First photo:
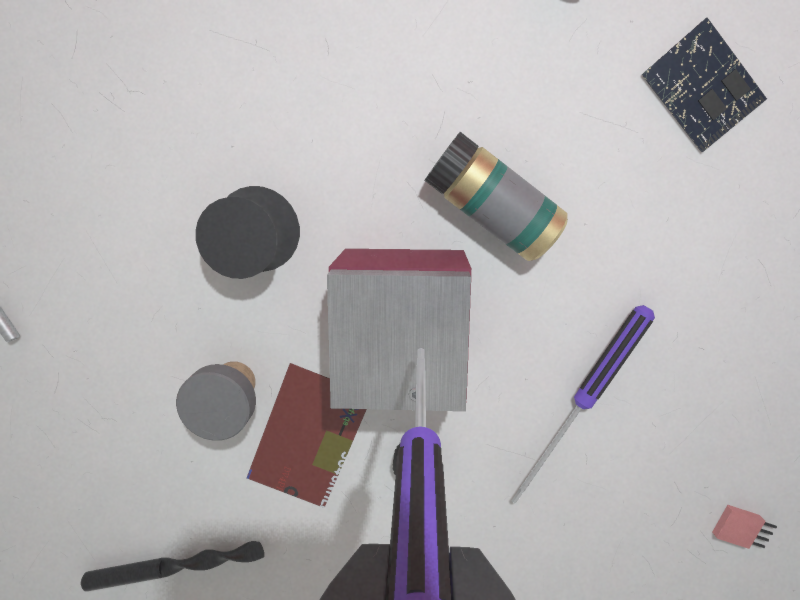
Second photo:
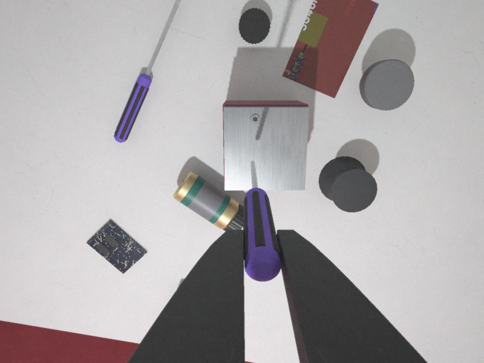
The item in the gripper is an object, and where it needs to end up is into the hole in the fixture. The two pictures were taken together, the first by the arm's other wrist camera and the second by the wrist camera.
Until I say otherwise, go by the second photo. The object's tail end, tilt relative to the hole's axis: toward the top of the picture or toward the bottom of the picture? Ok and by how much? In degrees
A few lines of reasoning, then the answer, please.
Tip at (252, 162)
50 mm back along its center line: (254, 182)
If it were straight, that would be at (255, 183)
The difference has a component of 0.7 px toward the top of the picture
At about 1.64 px/mm, that's 0.7 / 1.64 = 0.4 mm
Its tail end leans asin(0.4 / 50) = 0° that way
=> 0 degrees

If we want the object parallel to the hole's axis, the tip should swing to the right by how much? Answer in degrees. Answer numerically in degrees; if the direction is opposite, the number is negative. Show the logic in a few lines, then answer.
Tip at (252, 162)
50 mm back along its center line: (254, 182)
If it were straight, that would be at (255, 183)
The difference has a component of 0.5 px to the left
At about 1.71 px/mm, that's 0.5 / 1.71 = 0.3 mm
Its tail end leans asin(0.3 / 50) = 0° that way
=> 0

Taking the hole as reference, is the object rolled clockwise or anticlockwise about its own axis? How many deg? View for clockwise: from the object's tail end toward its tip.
Can't tell exactly from this view: probably between 14 degrees clockwise and 22 degrees anticlockwise. A closer look or another angle would help.

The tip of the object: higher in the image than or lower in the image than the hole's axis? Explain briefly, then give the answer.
Tip at (252, 162), hole at (255, 119)
Gap along the axis ≈ 19.3 mm
Pushed straight in, it lands at (251, 156)
Its miss has a component of 37.5 px toward the bottom of the picture
Scale that way ≈ 1.29 px/mm
Offset = 37.5 / 1.29 = 29.1 mm
=> Lower

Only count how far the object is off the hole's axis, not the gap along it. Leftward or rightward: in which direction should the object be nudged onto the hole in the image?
Rightward

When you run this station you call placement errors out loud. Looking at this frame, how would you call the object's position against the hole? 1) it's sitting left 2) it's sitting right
1
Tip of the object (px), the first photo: (421, 351)
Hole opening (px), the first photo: (415, 395)
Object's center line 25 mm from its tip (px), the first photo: (420, 374)
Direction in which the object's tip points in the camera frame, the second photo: [0.01, -0.29, 0.96]
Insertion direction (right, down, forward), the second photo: [0.00, -0.30, 0.96]
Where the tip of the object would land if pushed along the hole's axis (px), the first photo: (421, 336)

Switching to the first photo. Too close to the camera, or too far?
Too close.

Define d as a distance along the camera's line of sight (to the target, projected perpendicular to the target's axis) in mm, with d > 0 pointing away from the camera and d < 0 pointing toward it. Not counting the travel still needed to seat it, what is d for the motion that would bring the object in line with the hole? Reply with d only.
29.1

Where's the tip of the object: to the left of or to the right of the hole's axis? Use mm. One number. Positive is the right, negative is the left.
1.7
